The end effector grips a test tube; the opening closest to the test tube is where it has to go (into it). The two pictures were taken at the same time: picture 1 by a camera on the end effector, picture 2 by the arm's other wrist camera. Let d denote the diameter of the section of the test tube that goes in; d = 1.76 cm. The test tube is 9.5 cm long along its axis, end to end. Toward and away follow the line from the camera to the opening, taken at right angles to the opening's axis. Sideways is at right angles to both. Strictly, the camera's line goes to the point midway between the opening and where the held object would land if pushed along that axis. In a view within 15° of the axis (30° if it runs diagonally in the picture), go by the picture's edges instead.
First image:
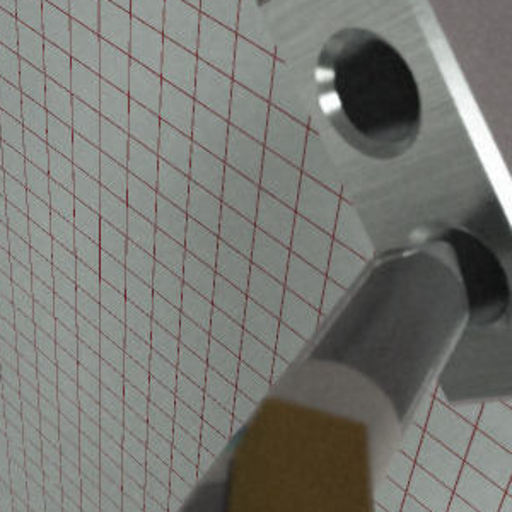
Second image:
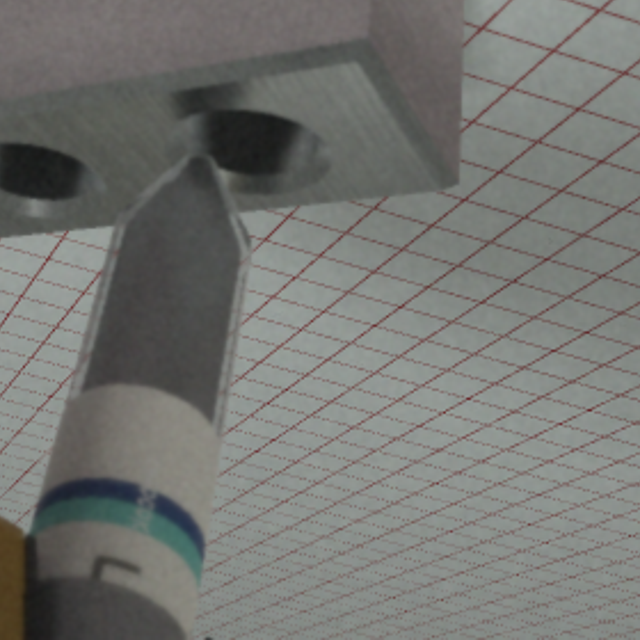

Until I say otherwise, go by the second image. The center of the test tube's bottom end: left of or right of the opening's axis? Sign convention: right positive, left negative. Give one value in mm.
-6

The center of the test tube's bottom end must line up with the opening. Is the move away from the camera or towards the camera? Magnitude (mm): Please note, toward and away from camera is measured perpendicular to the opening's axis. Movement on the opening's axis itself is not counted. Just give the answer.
towards, 1 mm

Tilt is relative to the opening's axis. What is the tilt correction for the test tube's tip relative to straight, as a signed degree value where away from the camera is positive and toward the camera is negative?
-20°

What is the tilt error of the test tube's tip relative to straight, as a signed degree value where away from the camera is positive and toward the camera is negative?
+20°
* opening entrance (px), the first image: (456, 282)
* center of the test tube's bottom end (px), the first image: (442, 253)
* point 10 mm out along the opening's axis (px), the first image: (419, 310)
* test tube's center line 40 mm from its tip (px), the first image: (354, 389)
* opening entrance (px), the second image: (247, 154)
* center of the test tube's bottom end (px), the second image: (199, 164)
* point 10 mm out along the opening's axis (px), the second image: (239, 220)
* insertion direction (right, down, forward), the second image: [0.18, -0.84, 0.51]
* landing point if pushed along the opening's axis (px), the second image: (201, 152)
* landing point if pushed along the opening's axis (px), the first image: (449, 249)

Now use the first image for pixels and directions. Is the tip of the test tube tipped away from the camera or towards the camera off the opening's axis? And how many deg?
away, 17 deg

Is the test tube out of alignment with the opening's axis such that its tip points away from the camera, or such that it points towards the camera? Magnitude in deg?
away, 17 deg
